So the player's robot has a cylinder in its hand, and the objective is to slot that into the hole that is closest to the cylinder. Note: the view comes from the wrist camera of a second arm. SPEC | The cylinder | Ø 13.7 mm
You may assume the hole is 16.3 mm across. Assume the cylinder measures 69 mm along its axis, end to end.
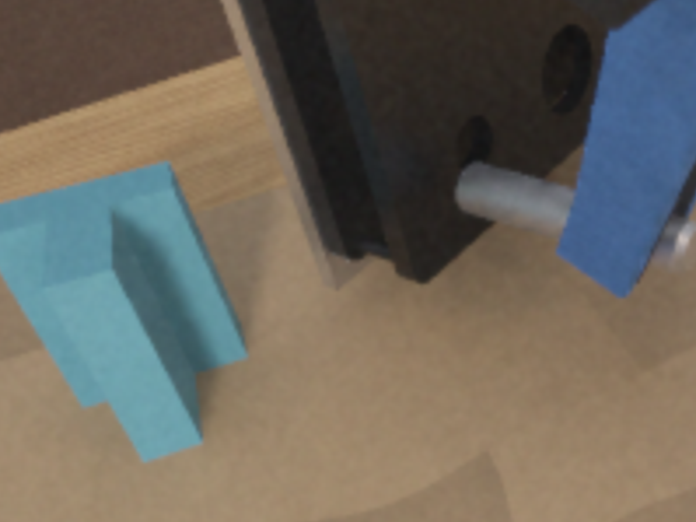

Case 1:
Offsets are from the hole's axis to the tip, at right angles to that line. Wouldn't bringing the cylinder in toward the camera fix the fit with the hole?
No

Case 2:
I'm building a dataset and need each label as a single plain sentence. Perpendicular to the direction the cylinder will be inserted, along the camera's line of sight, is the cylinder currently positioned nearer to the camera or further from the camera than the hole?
It is positioned nearer to the camera.

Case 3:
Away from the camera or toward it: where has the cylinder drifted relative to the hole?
Toward it

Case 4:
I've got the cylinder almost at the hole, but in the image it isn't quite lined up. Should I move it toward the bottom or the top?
top

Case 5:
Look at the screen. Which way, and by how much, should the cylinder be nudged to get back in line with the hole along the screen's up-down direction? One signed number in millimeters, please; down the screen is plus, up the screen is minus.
-11 mm
